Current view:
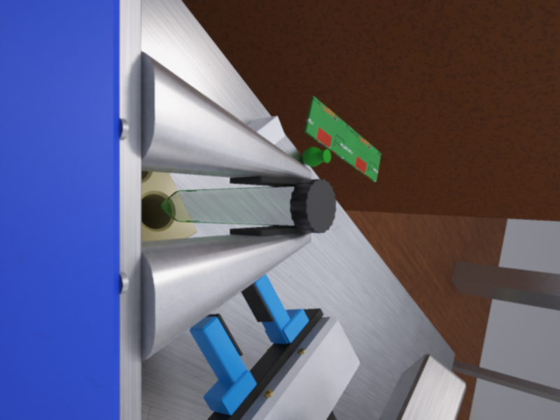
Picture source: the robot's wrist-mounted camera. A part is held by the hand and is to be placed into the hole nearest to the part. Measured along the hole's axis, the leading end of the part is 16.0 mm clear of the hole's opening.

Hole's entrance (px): [156, 211]
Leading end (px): [164, 206]
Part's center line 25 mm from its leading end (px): [195, 206]
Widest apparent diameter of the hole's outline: 36 px
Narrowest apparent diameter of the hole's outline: 33 px
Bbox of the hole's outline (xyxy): [139, 193, 173, 228]
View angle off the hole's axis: 28°
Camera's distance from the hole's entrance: 22.6 cm
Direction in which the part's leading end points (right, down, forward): [-0.78, 0.00, 0.63]
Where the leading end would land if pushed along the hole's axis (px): [150, 211]
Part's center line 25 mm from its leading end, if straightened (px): [189, 197]

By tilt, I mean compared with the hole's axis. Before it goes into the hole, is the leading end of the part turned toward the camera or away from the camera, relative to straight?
toward

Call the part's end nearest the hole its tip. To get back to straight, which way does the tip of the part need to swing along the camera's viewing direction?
Away from the camera

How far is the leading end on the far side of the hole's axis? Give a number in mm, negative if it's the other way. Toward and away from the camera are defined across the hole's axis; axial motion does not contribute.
-3

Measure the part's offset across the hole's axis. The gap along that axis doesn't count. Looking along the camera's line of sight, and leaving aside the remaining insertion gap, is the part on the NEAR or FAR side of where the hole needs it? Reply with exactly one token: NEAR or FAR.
NEAR

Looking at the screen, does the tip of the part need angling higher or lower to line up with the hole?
Lower
